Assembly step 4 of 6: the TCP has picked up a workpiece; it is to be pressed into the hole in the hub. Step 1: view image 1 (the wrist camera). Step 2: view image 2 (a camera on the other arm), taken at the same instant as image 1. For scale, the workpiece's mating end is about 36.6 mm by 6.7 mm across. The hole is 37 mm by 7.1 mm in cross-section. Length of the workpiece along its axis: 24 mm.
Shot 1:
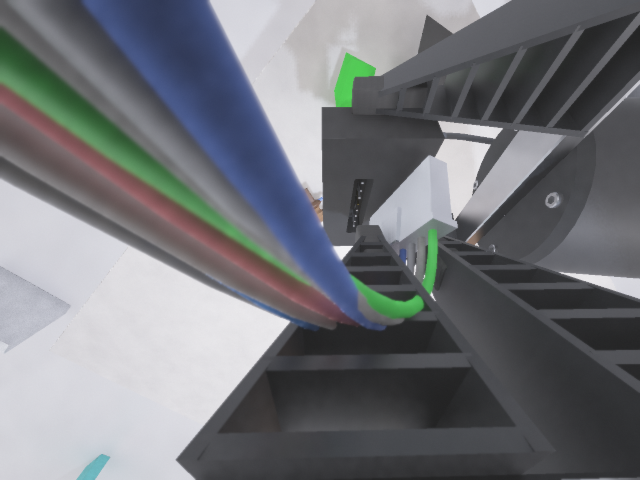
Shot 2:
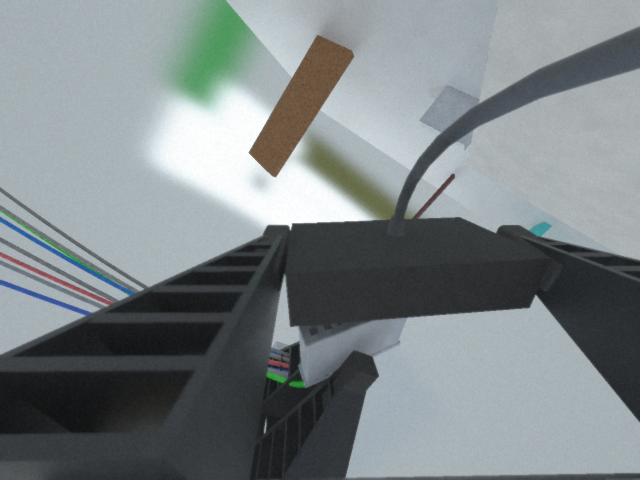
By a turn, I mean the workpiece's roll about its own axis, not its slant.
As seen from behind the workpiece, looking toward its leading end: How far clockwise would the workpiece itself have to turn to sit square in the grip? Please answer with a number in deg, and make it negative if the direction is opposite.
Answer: -18
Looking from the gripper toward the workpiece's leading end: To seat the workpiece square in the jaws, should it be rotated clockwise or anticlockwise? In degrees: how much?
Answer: Anticlockwise, 18°
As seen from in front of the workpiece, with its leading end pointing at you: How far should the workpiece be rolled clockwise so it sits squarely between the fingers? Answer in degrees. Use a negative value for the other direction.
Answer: 18
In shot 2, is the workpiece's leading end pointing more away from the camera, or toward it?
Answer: Toward
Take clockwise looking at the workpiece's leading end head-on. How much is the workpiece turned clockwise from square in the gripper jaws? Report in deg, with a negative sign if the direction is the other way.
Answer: -18
